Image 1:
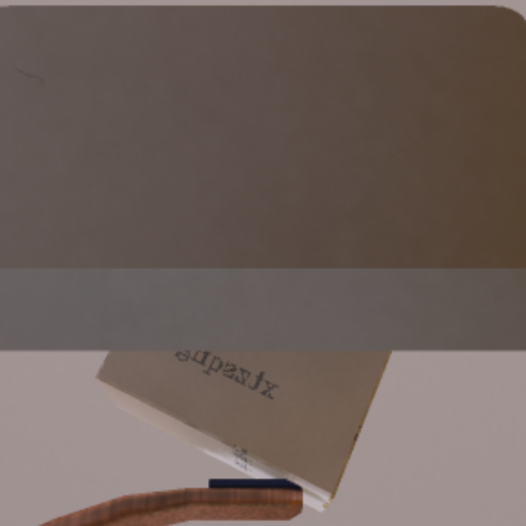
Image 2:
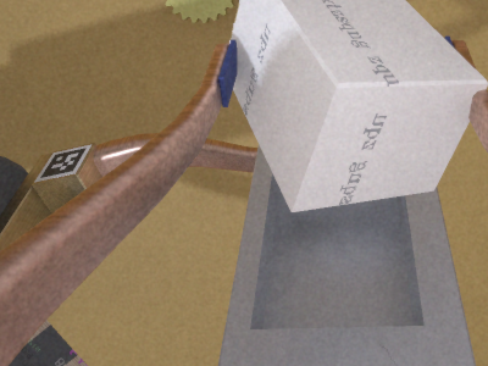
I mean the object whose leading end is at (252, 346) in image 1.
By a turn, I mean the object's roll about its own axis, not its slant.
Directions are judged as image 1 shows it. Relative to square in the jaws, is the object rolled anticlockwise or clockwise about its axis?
Clockwise
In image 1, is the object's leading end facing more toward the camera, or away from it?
Toward
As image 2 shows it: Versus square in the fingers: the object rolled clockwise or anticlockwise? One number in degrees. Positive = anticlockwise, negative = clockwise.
+25.6
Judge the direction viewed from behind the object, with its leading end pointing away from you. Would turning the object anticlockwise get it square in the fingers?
No
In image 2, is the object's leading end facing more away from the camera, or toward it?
Away
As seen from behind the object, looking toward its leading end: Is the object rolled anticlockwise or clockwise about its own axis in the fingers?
Anticlockwise
